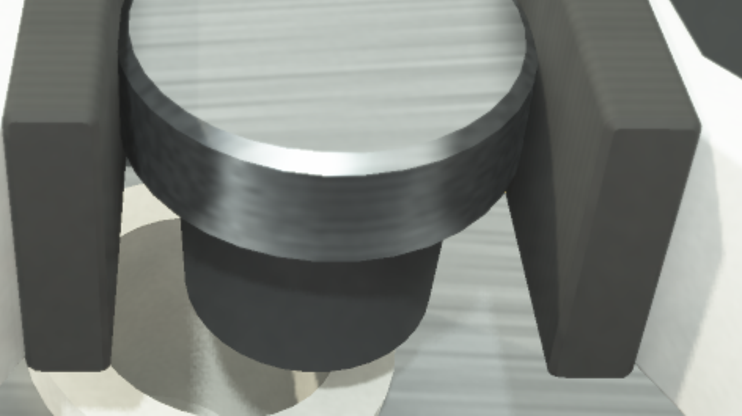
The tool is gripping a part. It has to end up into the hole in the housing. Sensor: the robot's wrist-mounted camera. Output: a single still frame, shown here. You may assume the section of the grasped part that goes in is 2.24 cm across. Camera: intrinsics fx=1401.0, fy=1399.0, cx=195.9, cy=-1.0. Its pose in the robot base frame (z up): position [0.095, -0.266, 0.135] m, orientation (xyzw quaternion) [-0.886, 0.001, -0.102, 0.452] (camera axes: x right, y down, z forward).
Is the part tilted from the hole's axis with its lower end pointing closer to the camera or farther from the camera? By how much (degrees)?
3 degrees farther

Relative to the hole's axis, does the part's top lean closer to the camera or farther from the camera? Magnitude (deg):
3 degrees closer

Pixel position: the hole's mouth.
(213, 311)

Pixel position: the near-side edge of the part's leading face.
(282, 368)

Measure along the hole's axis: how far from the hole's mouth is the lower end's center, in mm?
6 mm

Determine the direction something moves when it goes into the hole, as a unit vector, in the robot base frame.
[0.00, 0.00, -1.00]

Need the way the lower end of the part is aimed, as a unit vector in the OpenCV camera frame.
[0.00, 0.81, 0.59]

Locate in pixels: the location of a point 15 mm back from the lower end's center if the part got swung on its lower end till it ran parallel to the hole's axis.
(349, 144)

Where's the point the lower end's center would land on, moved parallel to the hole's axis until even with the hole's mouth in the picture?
(291, 320)

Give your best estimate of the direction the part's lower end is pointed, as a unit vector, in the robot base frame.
[0.18, -0.01, -0.98]

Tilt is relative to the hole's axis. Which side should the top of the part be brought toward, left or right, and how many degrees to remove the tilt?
Right, 10°

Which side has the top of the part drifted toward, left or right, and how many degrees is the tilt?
Left, 10°

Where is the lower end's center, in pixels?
(307, 274)

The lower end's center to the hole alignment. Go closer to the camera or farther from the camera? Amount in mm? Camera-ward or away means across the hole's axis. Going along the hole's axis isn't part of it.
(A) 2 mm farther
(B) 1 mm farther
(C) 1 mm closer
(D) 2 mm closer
D

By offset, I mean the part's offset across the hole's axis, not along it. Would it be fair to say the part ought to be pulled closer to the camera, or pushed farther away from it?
pulled

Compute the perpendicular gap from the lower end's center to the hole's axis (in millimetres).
7
